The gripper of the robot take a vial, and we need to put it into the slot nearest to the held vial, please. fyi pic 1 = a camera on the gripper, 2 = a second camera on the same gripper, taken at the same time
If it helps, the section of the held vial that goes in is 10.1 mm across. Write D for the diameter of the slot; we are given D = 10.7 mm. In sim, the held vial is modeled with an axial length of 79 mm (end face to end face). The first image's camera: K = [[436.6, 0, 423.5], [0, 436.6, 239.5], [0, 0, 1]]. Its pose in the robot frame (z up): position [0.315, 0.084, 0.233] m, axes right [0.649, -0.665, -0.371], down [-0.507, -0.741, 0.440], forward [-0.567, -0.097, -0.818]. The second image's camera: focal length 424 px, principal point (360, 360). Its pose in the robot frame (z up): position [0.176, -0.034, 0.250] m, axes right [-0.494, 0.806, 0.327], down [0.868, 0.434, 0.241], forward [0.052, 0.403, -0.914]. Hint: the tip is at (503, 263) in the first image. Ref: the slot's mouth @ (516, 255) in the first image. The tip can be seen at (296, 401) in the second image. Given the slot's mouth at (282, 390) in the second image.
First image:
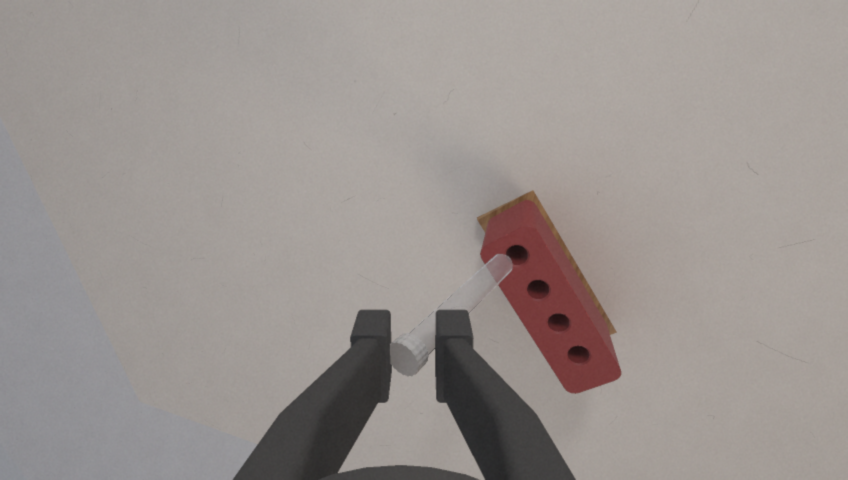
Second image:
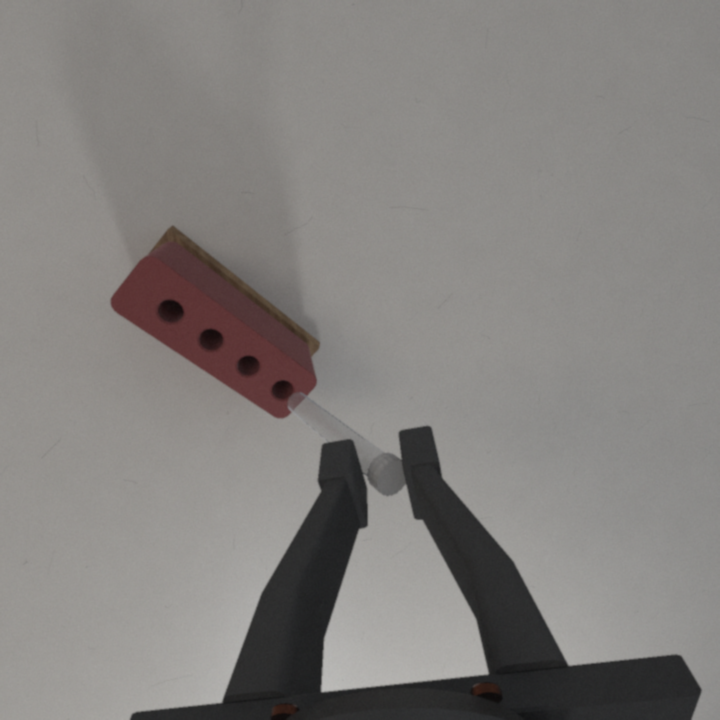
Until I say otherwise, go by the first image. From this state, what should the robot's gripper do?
Tilt the vial's tail end 20.8° right and 3.0° to the near side, pivoting on its tip. Move the vial 5.9 mm right and 1.3 mm to the far side. Then slide it straight in.

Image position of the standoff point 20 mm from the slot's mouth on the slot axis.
(515, 273)

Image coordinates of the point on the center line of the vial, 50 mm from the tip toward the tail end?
(448, 315)

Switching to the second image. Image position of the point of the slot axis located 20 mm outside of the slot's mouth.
(284, 410)

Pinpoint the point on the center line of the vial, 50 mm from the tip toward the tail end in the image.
(348, 442)

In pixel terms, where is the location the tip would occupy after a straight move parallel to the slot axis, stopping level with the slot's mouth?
(295, 389)

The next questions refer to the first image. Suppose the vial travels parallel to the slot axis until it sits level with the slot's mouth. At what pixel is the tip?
(504, 252)

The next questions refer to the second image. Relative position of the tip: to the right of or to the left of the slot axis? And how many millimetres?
right, 6.1 mm
